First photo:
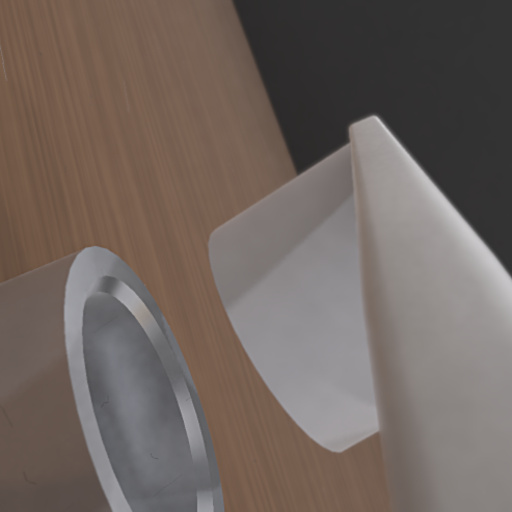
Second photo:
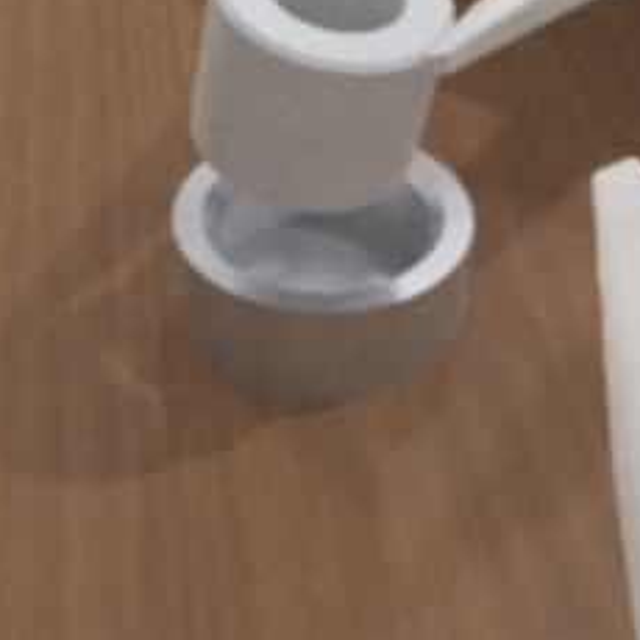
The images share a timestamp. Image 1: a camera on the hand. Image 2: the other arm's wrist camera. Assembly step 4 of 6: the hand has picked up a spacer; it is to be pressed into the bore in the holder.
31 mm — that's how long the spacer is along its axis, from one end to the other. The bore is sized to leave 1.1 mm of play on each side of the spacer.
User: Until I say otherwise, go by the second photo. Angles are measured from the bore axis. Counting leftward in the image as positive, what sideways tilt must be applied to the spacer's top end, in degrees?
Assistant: 9°

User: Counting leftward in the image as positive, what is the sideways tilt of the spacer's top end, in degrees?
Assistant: -9°

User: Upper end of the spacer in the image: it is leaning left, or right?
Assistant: right

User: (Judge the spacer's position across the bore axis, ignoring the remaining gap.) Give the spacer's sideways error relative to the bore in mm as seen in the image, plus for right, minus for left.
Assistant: -3.8 mm

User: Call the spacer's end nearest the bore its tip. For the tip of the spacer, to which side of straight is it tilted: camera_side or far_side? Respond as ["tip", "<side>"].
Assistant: ["tip", "far_side"]

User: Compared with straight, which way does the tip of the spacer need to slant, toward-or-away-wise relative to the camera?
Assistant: Toward the camera

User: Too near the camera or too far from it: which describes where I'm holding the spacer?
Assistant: Too near the camera.
